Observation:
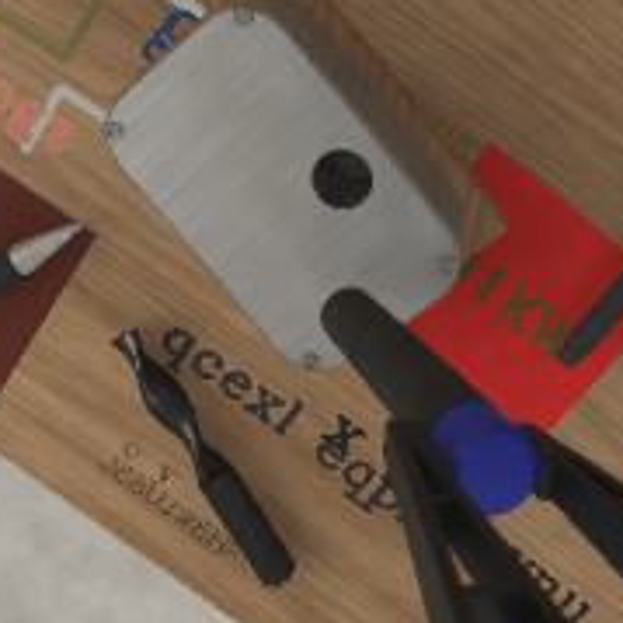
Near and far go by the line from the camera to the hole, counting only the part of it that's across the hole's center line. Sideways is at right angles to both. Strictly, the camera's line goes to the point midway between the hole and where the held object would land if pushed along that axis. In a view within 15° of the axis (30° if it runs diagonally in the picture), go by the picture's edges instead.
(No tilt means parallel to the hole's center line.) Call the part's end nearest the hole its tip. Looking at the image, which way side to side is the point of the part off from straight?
Left

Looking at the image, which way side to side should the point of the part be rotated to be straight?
Right

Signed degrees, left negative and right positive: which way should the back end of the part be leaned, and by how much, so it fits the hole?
-13°

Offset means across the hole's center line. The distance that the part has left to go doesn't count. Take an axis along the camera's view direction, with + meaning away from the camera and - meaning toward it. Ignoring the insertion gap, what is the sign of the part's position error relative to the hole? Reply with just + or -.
+

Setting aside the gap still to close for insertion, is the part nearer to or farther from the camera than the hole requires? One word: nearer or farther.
farther

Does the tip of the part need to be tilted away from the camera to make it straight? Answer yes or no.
no
